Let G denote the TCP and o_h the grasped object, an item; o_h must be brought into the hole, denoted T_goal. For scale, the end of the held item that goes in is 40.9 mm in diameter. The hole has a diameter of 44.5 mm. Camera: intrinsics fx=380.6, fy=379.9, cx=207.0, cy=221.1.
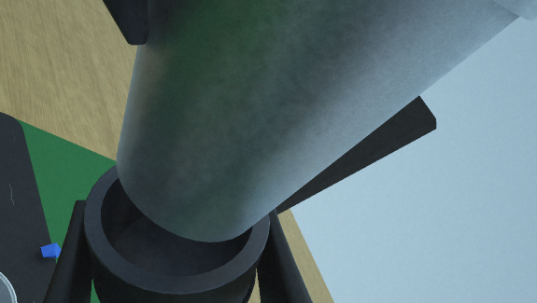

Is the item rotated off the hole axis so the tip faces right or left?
Left
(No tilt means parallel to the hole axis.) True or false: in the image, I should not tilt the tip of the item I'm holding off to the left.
True
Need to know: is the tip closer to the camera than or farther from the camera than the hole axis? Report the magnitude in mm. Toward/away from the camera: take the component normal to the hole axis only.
Farther, 1.0 mm
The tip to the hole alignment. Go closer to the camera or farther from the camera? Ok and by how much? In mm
Closer, 1.0 mm
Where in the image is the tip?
[191, 176]
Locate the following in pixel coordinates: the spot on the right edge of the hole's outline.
[253, 215]
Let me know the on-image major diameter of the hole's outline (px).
153 px
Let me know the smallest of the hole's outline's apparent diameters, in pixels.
118 px
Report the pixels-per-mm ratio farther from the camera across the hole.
2.6
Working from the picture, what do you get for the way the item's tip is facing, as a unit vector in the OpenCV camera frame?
[-0.42, 0.55, 0.72]
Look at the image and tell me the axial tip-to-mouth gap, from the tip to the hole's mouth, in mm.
13.1 mm
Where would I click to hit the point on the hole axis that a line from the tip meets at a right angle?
[180, 178]
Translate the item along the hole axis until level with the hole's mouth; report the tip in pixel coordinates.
[189, 208]
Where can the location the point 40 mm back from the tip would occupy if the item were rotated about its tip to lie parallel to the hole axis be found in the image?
[205, 26]
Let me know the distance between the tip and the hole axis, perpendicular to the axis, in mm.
3.2 mm
